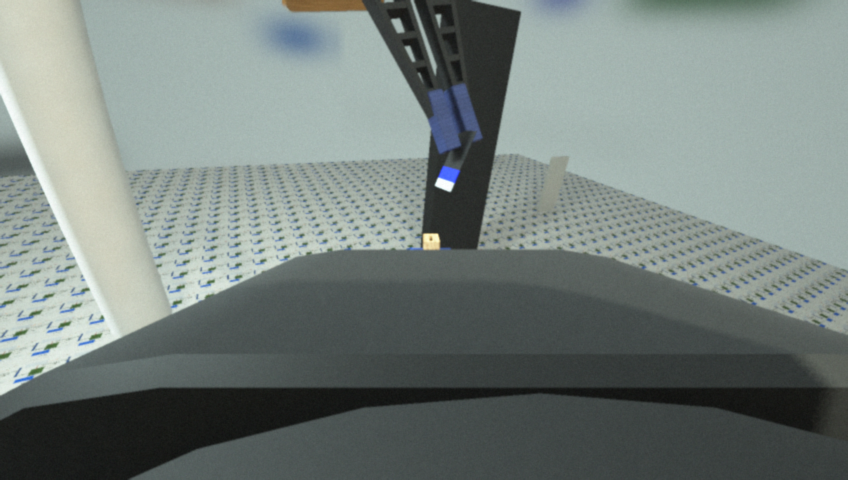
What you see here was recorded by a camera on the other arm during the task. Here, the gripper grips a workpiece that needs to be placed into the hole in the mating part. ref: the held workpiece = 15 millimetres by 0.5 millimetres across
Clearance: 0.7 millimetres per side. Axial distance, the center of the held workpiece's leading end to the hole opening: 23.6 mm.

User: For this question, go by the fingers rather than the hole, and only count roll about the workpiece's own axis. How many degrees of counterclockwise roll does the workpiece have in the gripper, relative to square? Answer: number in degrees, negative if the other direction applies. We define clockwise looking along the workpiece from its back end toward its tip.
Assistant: -13

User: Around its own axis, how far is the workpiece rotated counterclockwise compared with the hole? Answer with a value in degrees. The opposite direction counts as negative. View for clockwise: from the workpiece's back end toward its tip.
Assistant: 27
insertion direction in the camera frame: [0.00, 0.98, 0.18]

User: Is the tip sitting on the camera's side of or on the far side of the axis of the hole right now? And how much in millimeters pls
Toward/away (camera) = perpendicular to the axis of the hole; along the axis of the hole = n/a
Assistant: Hard to tell from this view: somewhere between 3.0 mm to the camera's side and 10.0 mm to the far side. I'd look again from closer, or from another side.
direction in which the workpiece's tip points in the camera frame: [-0.39, 0.91, 0.15]
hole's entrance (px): (431, 237)
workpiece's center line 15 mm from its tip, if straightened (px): (442, 155)
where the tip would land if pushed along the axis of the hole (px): (442, 238)
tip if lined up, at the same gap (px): (431, 188)

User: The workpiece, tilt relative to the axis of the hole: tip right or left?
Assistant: left

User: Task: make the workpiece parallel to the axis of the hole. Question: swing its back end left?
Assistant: yes
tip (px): (442, 188)
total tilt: 23°
